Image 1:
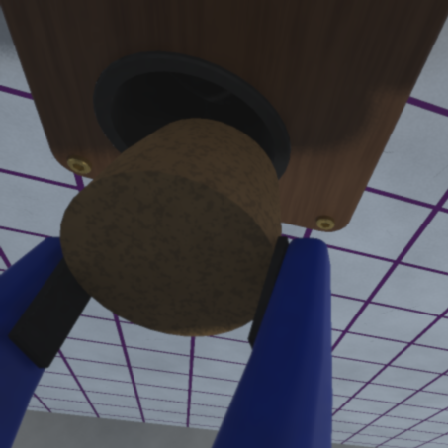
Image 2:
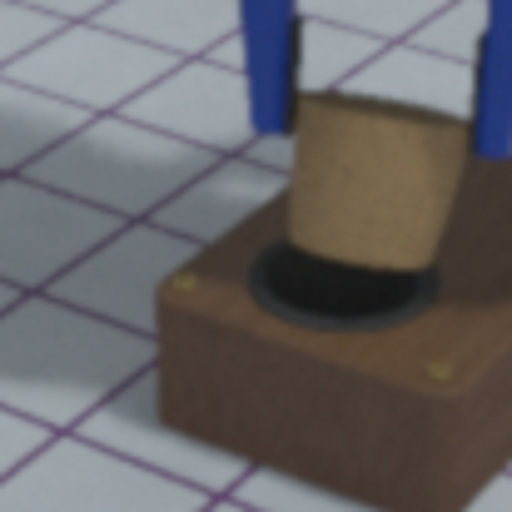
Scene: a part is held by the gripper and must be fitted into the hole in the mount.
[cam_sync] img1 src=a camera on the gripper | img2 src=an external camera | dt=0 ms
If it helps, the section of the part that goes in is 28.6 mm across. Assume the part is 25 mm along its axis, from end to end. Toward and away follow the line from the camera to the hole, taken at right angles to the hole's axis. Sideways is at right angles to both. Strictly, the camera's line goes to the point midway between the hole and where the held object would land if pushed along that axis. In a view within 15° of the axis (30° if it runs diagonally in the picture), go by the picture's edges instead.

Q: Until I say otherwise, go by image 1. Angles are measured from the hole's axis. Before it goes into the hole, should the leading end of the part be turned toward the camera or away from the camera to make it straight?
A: toward
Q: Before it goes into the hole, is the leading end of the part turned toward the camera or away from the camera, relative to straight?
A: away
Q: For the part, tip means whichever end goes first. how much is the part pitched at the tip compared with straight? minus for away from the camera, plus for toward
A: -20.7°
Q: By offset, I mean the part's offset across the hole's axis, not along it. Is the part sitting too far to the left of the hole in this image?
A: No
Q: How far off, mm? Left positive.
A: -5 mm
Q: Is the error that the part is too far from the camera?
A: Yes
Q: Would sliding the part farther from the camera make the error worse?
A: Yes
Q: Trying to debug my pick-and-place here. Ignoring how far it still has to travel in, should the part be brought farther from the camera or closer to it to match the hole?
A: Closer
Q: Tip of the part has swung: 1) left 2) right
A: 2
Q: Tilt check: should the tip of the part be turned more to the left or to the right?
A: left
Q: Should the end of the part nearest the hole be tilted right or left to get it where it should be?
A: left
